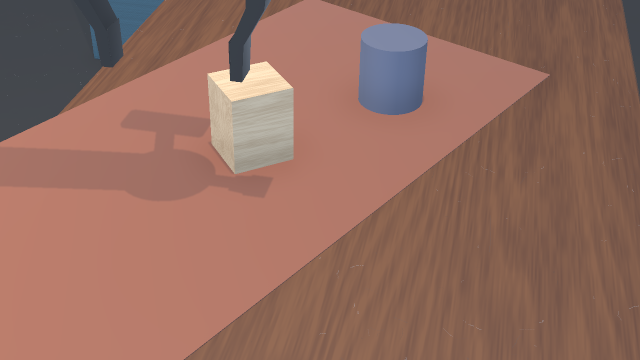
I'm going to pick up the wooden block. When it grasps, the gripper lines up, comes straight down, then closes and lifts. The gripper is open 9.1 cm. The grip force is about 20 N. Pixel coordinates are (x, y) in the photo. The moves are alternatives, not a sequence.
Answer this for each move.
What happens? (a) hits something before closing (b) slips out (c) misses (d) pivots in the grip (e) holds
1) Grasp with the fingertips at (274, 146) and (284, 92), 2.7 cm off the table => b
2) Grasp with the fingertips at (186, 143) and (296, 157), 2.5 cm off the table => b
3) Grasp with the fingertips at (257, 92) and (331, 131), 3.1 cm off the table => b
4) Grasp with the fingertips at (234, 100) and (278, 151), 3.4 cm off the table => e
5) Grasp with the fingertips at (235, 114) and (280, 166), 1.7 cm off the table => e
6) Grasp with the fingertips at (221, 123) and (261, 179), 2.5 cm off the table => a
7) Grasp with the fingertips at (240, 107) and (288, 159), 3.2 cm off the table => a
